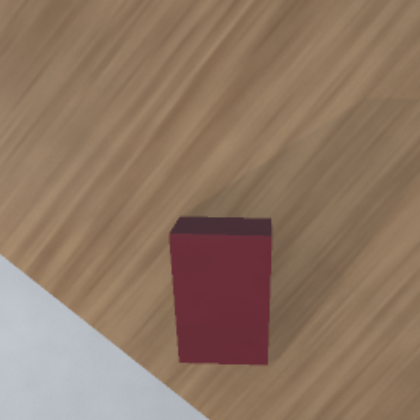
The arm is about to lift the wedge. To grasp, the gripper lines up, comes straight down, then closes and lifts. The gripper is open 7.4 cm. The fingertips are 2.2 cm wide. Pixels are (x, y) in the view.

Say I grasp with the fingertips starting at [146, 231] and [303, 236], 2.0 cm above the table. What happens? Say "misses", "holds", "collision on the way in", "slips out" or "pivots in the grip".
holds
